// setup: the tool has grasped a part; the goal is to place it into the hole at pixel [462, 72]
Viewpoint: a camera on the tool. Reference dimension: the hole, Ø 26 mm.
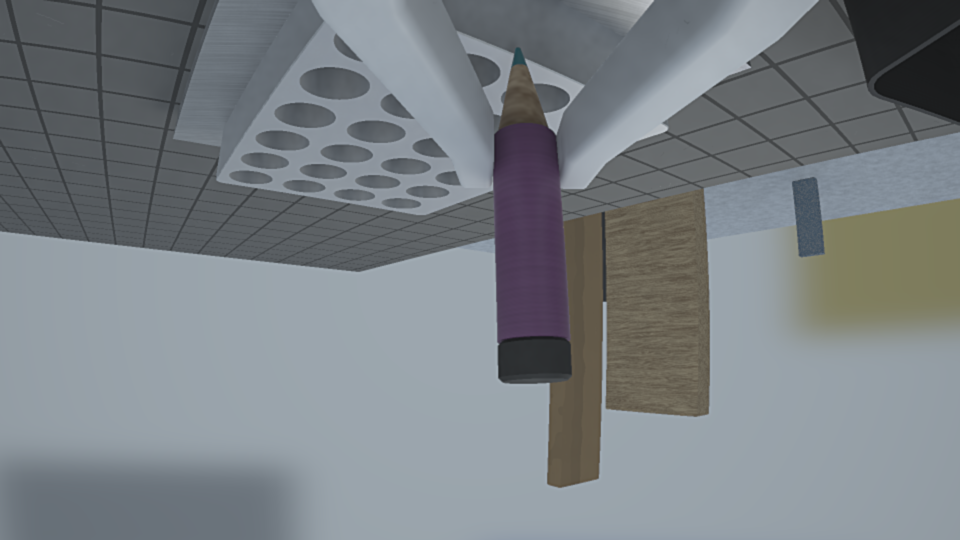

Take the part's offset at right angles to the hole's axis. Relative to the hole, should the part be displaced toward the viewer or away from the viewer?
Away from the viewer
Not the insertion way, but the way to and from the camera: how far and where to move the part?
18.6 mm farther from the camera
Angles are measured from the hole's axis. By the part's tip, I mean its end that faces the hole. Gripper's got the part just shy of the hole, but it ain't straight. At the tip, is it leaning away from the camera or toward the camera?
Away
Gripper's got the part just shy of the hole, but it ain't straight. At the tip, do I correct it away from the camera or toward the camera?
Toward
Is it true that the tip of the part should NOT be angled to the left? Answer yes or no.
yes
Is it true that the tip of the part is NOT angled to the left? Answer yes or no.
no
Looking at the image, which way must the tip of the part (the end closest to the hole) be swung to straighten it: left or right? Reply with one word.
right
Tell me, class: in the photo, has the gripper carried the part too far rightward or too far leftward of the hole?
It has carried it too far rightward.
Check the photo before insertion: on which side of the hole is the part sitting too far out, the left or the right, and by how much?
The right, 17.8 mm
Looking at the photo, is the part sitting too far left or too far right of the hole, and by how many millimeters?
Too far right, 17.8 mm
